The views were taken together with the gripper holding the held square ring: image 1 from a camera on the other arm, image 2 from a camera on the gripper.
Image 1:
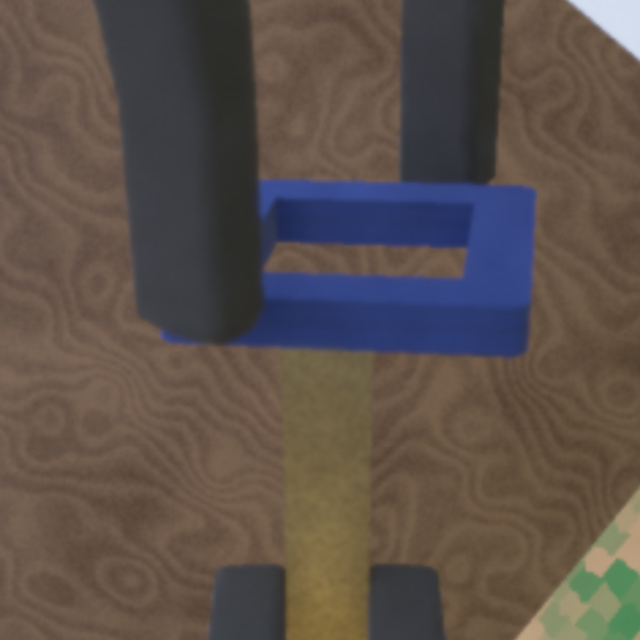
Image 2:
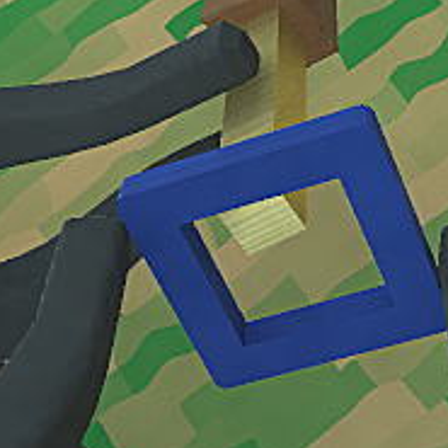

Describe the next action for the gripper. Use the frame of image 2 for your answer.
Turn the held square ring 9° counterclockwise, as seen from its back end. Then slide it straight on.
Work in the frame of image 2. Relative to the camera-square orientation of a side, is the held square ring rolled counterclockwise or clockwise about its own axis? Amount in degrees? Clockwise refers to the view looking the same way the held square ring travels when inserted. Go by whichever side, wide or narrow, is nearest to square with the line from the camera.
Counterclockwise, 24°
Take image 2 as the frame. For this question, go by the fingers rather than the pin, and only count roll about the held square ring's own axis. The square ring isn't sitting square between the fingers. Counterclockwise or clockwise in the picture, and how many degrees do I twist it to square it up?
Clockwise, 22°
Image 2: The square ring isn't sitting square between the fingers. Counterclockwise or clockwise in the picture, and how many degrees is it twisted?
Counterclockwise, 22°
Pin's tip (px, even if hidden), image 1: [326, 317]
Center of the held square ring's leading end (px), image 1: [362, 282]
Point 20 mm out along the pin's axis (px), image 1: [325, 88]
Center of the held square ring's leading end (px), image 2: [290, 243]
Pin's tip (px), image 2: [260, 219]
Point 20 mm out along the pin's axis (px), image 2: [253, 334]
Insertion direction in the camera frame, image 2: [0.00, -0.54, 0.84]
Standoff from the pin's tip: 2.4 mm
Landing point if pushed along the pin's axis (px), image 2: [290, 230]
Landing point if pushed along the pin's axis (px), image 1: [361, 307]
